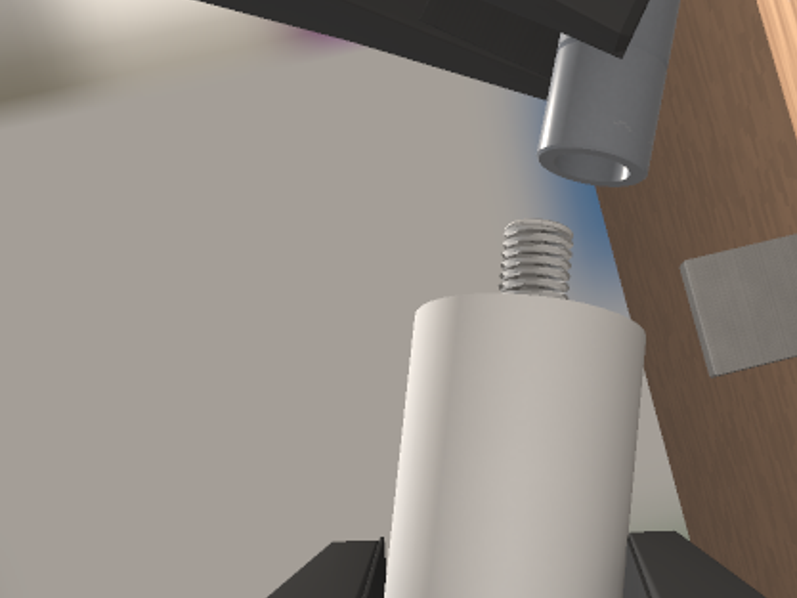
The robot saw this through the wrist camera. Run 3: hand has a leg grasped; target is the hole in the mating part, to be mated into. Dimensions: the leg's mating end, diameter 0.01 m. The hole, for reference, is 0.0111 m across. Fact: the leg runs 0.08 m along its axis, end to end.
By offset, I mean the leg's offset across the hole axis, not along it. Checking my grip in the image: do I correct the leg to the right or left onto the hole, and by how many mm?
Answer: Right, 5.5 mm

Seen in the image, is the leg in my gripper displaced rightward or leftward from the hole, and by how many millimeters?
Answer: Leftward, 5.5 mm

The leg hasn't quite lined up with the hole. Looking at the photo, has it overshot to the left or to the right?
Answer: It has overshot to the left.

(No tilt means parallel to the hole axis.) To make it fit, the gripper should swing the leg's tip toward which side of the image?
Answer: Right

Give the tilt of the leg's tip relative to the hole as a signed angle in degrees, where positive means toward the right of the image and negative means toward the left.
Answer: -5°

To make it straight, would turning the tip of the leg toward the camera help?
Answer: Yes
